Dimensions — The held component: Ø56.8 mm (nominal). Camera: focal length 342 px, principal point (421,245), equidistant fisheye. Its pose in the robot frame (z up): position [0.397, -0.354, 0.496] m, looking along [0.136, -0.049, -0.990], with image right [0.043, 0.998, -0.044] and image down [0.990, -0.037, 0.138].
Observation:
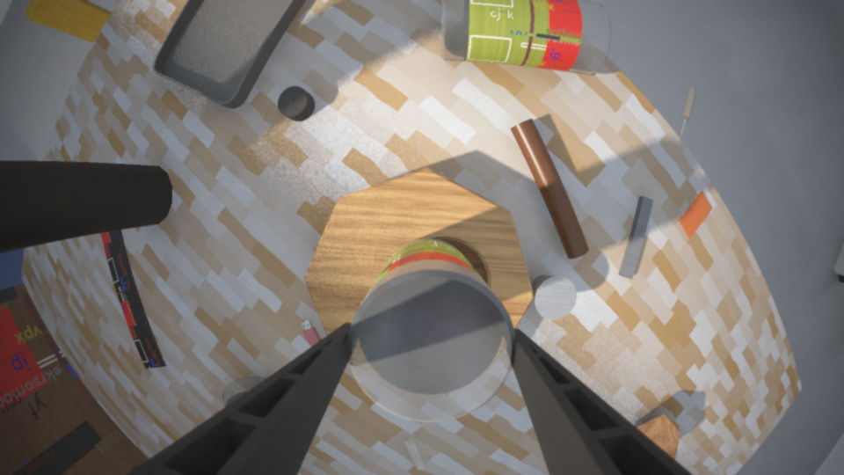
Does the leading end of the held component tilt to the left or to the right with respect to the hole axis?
left
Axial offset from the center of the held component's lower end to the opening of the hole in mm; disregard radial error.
Can't tell exactly from nearly end-on: probably 0 to 14 mm. A look from the side would help.
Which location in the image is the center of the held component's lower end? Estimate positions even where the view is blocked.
(427,282)
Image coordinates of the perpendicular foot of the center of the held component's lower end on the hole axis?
(443,285)
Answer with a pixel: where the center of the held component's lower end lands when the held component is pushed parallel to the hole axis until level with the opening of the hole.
(428,281)
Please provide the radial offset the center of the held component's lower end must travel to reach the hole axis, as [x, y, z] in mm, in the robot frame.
[2.1, 9.7, 0.0]
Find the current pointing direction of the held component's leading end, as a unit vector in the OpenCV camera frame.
[0.01, -0.11, 0.99]
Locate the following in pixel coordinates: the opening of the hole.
(443,284)
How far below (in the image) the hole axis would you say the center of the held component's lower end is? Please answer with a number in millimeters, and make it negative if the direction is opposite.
-2
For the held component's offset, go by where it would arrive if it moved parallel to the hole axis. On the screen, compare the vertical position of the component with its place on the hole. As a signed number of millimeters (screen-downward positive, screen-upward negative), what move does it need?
+2 mm
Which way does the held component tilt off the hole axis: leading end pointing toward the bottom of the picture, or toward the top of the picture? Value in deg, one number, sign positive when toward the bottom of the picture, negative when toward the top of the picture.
2
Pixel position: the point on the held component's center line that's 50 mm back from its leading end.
(429,304)
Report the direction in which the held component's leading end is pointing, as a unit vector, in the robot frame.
[0.03, -0.04, -1.00]
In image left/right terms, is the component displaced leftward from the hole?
Yes
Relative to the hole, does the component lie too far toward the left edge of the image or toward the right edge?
It lies too far toward the left edge.
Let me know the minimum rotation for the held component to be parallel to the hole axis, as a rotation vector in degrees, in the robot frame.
[2, 2, 0]
